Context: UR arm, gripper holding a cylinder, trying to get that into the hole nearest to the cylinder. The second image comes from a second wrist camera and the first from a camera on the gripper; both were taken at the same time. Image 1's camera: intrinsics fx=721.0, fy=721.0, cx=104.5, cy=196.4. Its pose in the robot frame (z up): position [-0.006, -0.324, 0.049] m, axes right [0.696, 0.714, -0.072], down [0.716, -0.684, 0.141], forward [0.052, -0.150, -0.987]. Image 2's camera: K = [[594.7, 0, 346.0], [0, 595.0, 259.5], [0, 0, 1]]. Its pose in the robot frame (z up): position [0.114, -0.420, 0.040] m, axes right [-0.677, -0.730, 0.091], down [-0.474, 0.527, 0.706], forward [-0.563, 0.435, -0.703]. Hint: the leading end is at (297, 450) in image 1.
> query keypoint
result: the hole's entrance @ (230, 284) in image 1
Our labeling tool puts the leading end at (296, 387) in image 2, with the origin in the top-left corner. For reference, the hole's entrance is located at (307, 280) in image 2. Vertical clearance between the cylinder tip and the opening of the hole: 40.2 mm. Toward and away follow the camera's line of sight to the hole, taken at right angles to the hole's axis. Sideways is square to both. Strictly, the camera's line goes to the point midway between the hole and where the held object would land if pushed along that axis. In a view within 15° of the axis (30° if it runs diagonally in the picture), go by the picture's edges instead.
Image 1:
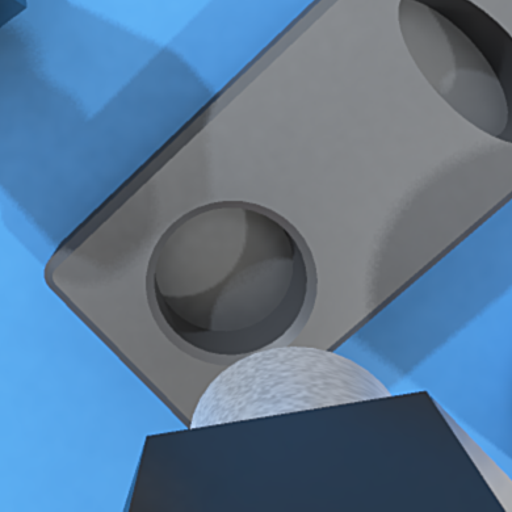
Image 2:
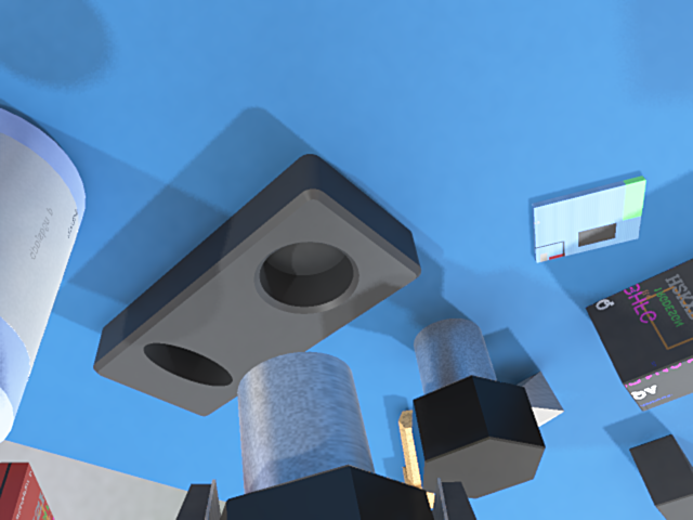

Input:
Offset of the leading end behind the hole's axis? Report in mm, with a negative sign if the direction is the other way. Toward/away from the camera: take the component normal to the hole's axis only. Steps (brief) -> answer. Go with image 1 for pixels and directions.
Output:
Image 1: leading end at (297, 450), hole at (230, 284)
Image 2: leading end at (296, 387), hole at (307, 280)
Let g be the gap along the axis, d the offset away from image 1's camera, and s the offset to the right in image 1
s ≈ 0.3 mm
In image 1 it looks 20.6 mm out along the axis: 0.28 g + 0.96 d = 20.6
In image 2 it looks 23.1 mm out along the axis: 0.73 g - 0.64 d + 0.24 s = 23.1
Solving: g = 40.1 mm, d = 9.8 mm
So: 9.8
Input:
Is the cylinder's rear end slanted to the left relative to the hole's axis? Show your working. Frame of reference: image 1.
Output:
Leading end at (297, 450)
10 mm back along its center line: (306, 496)
If it were straight, that would be at (315, 497)
The difference has a component of 8.7 px to the left
At about 9.73 px/mm, that's 8.7 / 9.73 = 0.9 mm
Its rear end leans asin(0.9 / 10) = 5° that way, so its leading end points to the right
So: yes
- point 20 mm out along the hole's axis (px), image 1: (244, 321)
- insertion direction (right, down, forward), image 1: [0.07, -0.14, 0.99]
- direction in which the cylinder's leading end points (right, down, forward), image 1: [0.17, -0.14, 0.98]
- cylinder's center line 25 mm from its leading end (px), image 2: (313, 499)
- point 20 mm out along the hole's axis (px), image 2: (310, 337)
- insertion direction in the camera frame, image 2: [-0.09, -0.71, 0.70]
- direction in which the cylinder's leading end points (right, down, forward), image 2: [-0.19, -0.70, 0.69]
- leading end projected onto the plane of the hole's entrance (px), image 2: (291, 257)
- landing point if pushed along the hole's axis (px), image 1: (252, 336)
